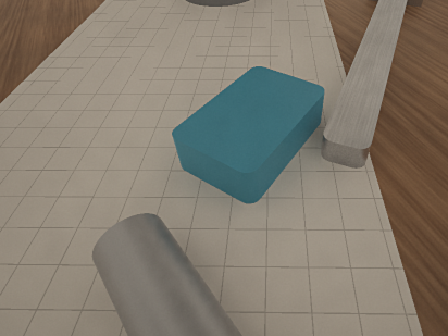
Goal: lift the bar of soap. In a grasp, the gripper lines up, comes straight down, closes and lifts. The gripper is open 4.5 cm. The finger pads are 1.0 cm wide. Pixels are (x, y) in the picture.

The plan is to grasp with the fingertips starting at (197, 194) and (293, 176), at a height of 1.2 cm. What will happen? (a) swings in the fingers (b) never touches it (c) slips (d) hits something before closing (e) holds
c
